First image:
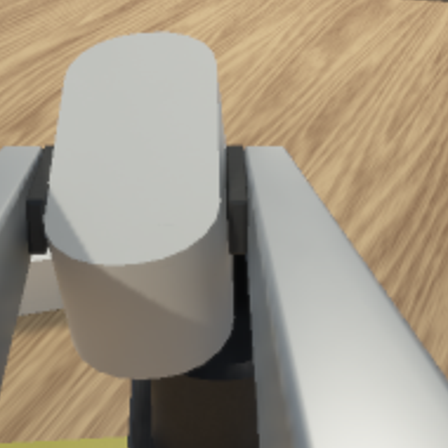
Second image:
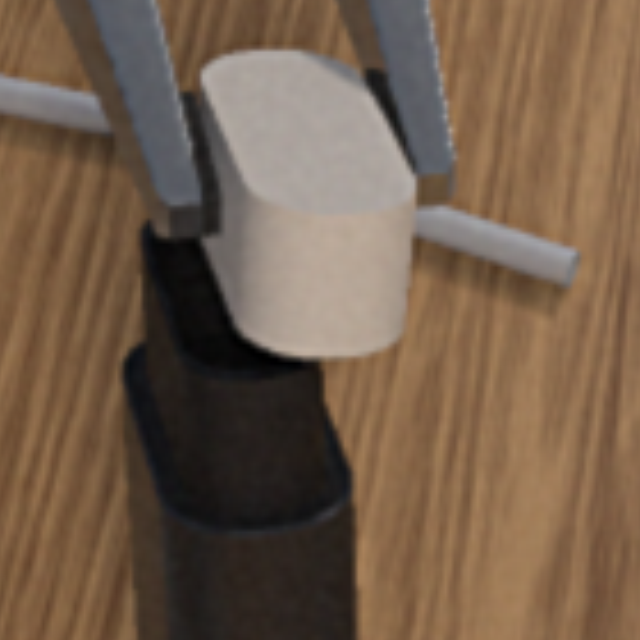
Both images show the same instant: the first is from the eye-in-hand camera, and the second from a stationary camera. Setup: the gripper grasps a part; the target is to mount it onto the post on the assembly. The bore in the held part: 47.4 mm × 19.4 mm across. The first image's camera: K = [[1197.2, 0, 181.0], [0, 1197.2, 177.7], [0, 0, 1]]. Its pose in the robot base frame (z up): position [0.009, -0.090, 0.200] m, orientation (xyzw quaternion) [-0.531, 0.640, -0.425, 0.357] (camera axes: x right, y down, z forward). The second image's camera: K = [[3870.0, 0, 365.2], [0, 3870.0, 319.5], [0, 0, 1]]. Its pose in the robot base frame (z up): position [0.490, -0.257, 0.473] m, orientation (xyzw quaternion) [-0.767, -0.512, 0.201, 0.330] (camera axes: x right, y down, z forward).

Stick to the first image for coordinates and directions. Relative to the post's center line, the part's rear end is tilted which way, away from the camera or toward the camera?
toward
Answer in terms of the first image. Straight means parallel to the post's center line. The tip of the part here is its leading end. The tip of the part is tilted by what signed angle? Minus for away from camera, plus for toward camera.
-2°
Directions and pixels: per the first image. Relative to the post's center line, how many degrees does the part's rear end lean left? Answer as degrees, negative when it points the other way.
6
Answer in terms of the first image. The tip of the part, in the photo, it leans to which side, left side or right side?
right
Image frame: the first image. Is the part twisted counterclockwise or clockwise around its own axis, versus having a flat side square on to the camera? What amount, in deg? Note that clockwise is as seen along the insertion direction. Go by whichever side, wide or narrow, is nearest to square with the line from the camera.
8° clockwise
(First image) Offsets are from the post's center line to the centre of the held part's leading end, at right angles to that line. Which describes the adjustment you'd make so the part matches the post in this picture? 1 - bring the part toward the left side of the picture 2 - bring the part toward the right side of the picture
2
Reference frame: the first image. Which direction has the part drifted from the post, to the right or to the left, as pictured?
It has drifted to the left.
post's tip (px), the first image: (217, 260)
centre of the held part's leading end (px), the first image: (155, 246)
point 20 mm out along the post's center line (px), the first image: (219, 144)
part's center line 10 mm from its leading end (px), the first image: (146, 192)
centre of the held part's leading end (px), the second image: (295, 269)
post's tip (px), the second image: (228, 288)
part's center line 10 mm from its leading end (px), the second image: (300, 199)
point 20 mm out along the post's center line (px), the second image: (221, 152)
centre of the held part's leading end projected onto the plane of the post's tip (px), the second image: (296, 282)
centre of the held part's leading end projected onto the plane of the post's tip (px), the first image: (155, 257)
